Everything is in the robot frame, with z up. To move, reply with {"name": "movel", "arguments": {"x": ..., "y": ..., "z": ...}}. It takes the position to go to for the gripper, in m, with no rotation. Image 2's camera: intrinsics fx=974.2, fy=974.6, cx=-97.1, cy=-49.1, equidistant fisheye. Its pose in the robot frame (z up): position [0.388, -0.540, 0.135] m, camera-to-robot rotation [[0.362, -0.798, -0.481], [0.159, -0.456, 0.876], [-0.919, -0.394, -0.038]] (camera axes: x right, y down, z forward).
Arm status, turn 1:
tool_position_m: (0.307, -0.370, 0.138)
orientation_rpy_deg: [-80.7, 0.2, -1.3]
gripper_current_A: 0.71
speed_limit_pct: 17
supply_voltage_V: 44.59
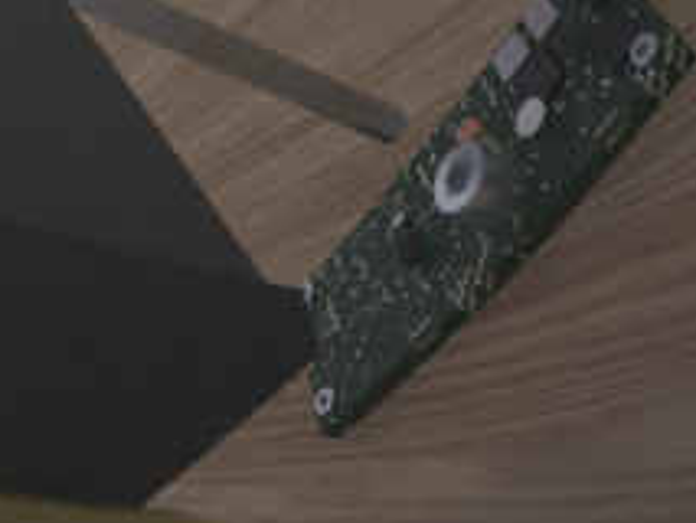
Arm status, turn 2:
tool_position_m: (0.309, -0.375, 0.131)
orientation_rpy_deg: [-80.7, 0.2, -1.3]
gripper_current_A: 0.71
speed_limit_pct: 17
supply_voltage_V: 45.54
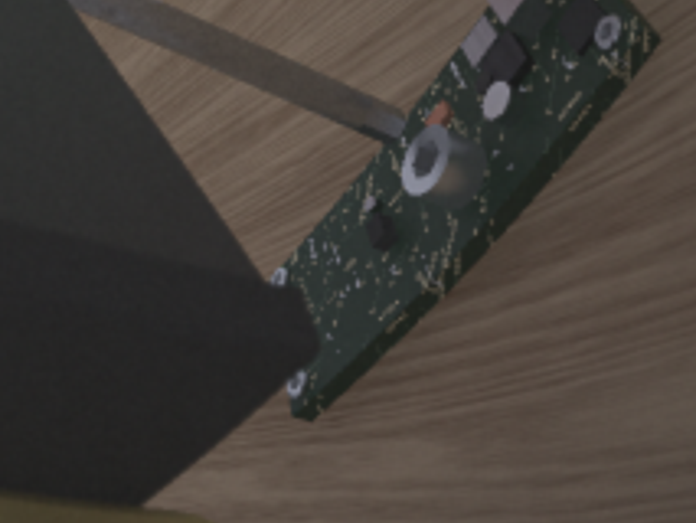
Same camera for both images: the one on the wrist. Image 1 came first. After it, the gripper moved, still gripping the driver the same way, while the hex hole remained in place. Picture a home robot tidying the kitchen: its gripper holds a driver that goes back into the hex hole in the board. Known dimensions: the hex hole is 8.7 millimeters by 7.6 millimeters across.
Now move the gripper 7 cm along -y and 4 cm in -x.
{"name": "movel", "arguments": {"x": 0.269, "y": -0.445, "z": 0.131}}

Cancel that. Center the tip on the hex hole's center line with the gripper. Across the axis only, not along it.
{"name": "movel", "arguments": {"x": 0.311, "y": -0.386, "z": 0.131}}
